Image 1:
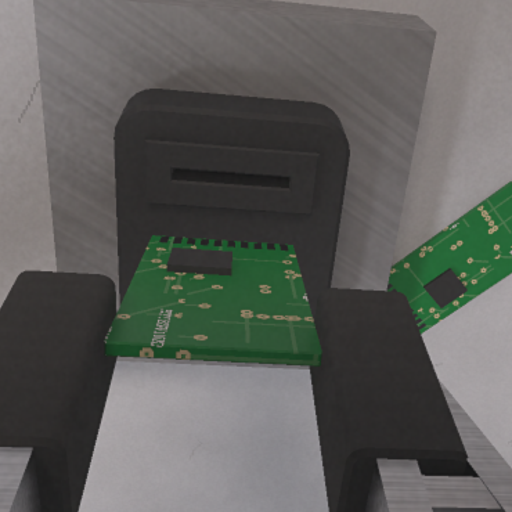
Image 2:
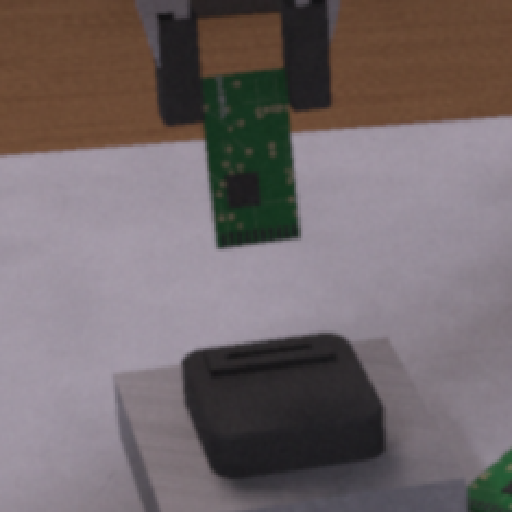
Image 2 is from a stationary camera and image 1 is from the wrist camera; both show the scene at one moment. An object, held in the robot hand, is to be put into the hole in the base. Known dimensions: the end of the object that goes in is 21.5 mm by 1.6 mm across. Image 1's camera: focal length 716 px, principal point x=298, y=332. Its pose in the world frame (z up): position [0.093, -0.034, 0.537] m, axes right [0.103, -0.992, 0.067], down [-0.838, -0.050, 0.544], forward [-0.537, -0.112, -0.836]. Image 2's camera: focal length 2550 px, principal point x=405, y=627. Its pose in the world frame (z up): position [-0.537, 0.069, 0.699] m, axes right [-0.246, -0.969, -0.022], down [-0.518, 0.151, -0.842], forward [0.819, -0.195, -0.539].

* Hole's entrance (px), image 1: x=231, y=179
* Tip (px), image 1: x=223, y=244
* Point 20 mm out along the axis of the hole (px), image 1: x=230, y=223
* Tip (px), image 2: x=258, y=243
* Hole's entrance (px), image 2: x=269, y=351
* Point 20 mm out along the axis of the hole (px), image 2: x=265, y=279
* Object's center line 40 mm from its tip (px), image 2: x=242, y=82
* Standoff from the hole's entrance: 30 mm
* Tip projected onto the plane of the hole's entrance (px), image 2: x=264, y=350
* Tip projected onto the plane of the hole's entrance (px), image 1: x=226, y=175

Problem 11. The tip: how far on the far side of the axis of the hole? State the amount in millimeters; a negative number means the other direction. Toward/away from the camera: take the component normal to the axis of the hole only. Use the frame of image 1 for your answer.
-1

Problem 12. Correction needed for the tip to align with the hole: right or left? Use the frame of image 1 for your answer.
Right

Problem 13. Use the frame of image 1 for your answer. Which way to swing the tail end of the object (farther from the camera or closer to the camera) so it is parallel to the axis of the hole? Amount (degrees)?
Farther, 11°

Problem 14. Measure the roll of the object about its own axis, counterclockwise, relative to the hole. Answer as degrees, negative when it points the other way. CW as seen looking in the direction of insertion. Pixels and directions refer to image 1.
0
